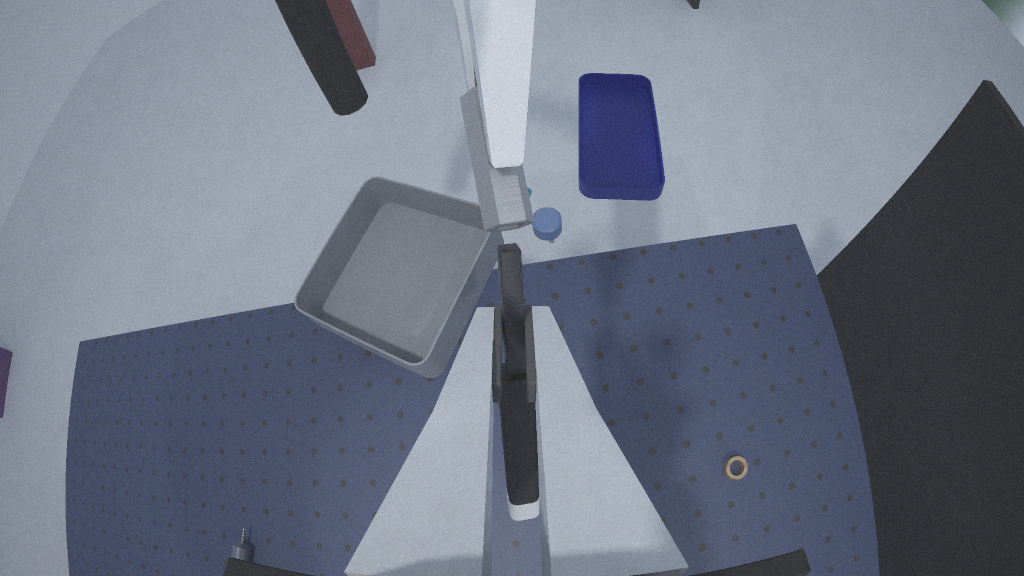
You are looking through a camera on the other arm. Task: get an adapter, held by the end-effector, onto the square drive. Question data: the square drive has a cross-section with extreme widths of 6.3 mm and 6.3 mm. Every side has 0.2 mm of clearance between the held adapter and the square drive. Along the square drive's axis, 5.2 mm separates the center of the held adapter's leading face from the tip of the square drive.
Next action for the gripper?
Swing the adapter's rear end 8° right and 25° closer to the camera, pivoting on its leading end. Turn it 2° clockwise, as seen from its rear end. Shift the adapter 0.7 mm left and 2.3 mm closer to the camera. Then push it straight on.
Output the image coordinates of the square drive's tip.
(508, 246)
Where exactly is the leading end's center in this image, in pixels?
(509, 227)
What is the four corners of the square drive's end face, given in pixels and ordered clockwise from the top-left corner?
(498, 244), (515, 242), (519, 248), (501, 250)
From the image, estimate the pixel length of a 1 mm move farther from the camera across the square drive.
1.1
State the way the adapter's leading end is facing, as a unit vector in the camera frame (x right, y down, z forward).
[0.19, 0.98, -0.02]
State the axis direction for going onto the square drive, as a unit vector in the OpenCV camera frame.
[0.06, 0.91, 0.41]
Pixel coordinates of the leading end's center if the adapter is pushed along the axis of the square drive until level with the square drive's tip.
(510, 243)
